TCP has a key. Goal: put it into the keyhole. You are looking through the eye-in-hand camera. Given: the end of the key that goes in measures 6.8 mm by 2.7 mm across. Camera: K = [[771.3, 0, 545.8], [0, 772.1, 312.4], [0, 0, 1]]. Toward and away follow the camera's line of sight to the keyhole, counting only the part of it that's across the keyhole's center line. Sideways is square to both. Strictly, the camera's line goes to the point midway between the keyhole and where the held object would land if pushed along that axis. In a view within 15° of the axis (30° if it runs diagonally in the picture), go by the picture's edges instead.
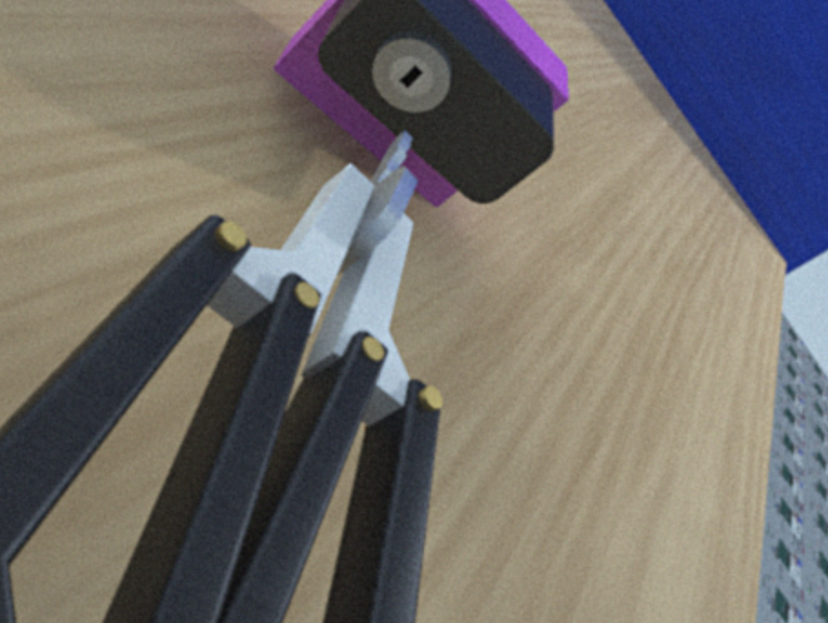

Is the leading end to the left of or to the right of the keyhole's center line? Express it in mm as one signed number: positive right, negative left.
3.0
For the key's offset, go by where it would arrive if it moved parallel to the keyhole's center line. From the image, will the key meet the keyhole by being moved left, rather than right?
Yes
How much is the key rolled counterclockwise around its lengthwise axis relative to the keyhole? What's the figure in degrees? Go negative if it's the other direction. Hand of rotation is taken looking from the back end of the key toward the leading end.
-3
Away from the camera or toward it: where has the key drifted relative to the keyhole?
Toward it
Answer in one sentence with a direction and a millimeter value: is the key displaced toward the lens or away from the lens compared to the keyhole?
It is displaced 2.8 mm toward the lens.
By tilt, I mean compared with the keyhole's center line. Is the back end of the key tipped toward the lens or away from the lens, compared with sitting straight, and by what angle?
Toward the lens, 3°
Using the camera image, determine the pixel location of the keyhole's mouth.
(411, 76)
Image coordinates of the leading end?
(406, 136)
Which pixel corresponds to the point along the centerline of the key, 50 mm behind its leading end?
(353, 235)
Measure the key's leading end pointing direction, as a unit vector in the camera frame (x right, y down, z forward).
[0.08, -0.60, 0.80]
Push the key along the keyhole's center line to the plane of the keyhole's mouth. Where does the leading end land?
(423, 71)
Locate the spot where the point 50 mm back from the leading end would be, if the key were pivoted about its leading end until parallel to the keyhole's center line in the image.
(374, 252)
